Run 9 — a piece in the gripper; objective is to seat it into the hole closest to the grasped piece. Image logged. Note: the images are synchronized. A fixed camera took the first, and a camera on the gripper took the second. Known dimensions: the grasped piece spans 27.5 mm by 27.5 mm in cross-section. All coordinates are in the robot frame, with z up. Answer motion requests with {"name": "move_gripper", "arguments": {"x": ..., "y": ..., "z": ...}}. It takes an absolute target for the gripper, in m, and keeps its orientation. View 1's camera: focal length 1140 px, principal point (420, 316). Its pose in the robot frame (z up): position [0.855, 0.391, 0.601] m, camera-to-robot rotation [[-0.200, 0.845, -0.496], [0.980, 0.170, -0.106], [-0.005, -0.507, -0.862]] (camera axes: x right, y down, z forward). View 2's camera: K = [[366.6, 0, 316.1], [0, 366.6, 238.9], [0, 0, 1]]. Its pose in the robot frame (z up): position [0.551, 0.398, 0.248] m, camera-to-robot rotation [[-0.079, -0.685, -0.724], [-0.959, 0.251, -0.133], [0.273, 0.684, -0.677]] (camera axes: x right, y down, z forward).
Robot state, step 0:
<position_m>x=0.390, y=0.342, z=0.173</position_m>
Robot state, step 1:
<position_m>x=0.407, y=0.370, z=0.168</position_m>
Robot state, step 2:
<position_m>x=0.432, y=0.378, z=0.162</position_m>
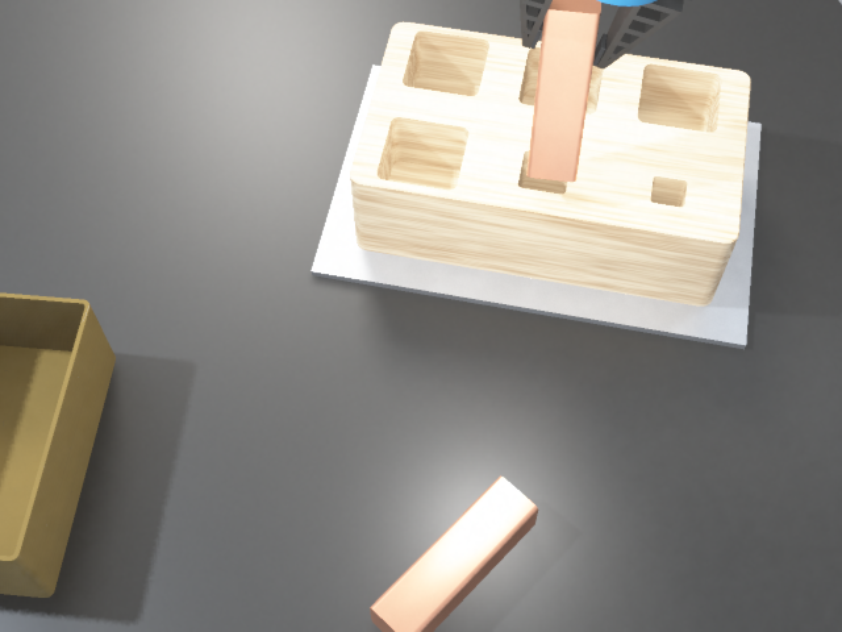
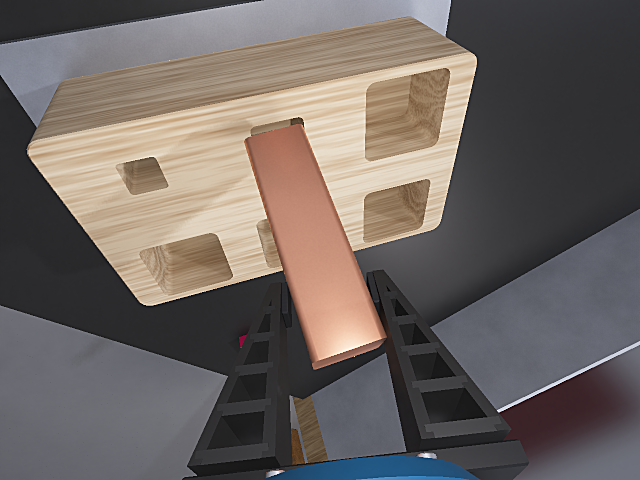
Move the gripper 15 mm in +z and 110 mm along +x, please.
{"name": "move_gripper", "arguments": {"x": 0.542, "y": 0.378, "z": 0.177}}

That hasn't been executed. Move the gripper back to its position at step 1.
{"name": "move_gripper", "arguments": {"x": 0.407, "y": 0.370, "z": 0.168}}
